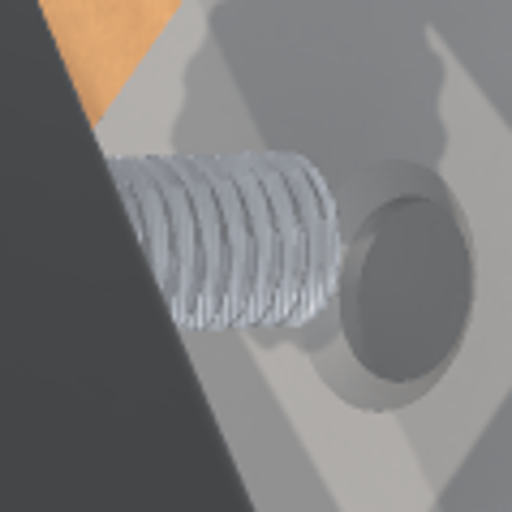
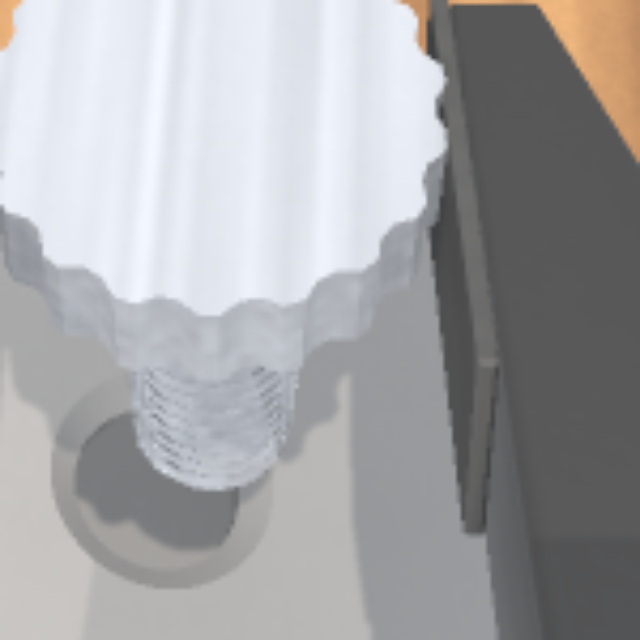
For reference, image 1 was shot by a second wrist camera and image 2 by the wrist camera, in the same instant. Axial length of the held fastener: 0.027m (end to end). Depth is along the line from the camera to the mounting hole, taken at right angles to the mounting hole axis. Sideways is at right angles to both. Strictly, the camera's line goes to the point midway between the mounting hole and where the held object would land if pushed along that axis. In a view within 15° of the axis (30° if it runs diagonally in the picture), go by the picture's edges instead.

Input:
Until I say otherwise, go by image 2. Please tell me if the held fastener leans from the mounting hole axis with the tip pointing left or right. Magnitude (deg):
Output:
Right, 13 deg
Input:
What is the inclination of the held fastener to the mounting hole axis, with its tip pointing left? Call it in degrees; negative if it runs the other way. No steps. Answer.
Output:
-13
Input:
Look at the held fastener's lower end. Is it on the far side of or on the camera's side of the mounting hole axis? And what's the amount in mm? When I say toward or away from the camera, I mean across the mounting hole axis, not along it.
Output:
Far side, 1.0 mm
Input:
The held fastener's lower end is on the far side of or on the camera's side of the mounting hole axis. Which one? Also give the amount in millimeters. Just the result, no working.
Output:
Far side, 1.0 mm
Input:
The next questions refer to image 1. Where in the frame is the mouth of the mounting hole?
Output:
(383, 284)
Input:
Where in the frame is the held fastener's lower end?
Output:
(296, 238)
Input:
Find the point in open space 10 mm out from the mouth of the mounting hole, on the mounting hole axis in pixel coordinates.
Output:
(215, 250)
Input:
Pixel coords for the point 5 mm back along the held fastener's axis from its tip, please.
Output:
(199, 242)
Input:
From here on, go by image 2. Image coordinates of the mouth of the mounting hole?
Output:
(162, 477)
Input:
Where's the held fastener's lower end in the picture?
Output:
(213, 418)
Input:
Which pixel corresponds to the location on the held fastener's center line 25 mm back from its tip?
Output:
(213, 137)
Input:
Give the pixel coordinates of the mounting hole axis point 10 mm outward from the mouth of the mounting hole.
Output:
(211, 386)
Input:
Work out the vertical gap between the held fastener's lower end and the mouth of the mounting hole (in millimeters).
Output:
5.8 mm
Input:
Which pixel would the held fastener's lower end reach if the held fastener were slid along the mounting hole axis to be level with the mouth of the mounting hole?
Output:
(185, 469)
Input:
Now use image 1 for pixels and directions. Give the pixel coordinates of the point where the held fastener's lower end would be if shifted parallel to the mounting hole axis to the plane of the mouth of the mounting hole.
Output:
(391, 257)
